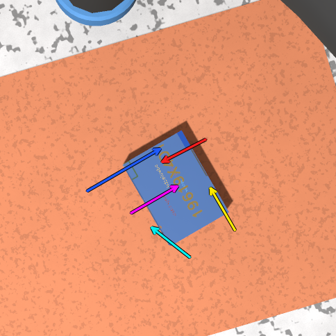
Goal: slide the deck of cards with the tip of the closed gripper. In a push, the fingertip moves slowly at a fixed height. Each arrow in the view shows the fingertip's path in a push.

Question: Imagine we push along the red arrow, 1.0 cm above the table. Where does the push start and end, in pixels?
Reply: From (205, 139) to (162, 161)

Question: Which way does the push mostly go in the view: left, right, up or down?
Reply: left

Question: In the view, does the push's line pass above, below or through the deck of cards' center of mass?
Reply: Above it

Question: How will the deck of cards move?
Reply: It slides, and turns counterclockwise by about 35° (seen from above).
